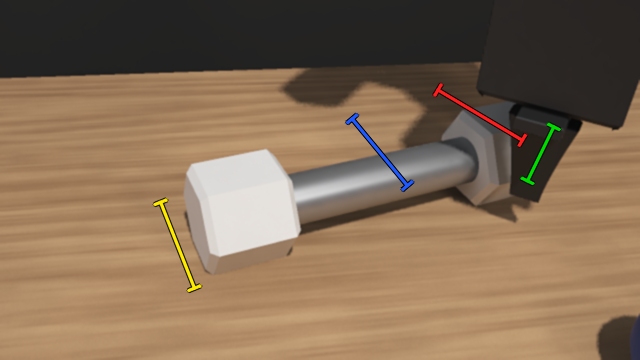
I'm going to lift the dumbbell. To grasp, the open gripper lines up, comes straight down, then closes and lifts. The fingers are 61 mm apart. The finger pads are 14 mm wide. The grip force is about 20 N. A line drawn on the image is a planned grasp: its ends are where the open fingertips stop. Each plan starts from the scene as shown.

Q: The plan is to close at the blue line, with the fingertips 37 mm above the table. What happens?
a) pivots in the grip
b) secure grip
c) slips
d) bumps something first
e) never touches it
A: e

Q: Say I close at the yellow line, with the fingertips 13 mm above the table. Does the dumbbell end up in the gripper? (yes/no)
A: no
